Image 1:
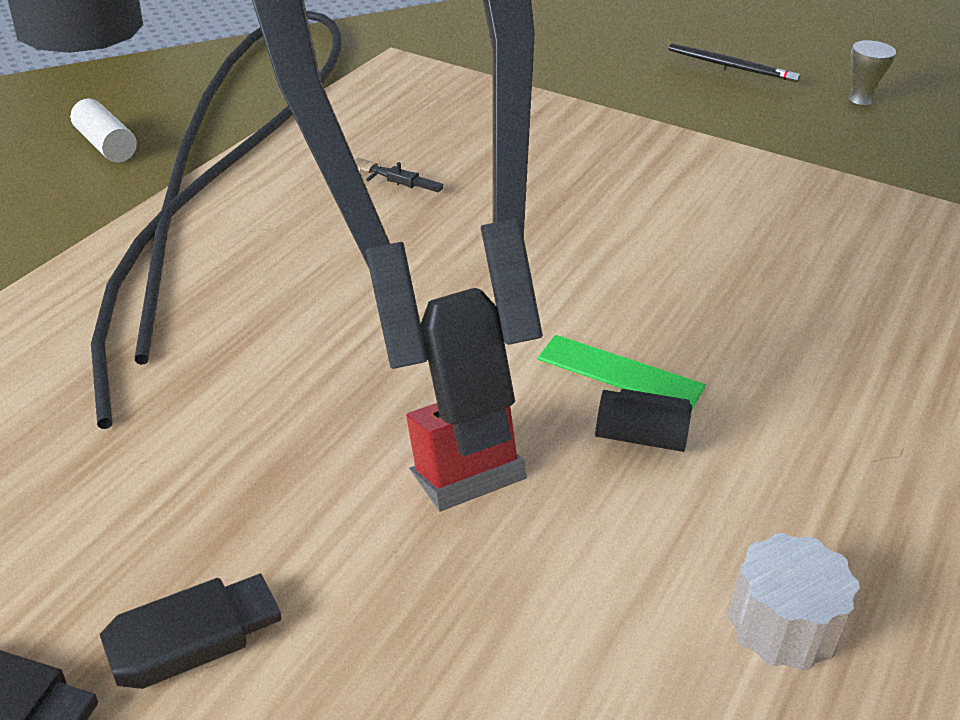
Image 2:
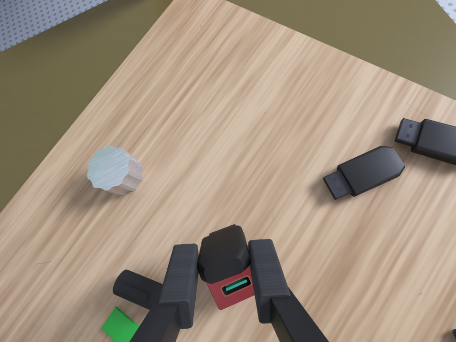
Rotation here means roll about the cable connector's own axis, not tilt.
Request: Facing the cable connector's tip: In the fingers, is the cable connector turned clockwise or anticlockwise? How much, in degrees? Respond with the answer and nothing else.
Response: Clockwise, 18°
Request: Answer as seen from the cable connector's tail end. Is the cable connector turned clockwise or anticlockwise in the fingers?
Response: Anticlockwise
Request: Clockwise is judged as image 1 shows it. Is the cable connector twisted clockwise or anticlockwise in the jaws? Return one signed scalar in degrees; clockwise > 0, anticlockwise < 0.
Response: -18
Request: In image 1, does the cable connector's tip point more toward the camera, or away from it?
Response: Away
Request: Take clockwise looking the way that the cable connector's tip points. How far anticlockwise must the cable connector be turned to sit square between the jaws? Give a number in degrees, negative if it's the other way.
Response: -18
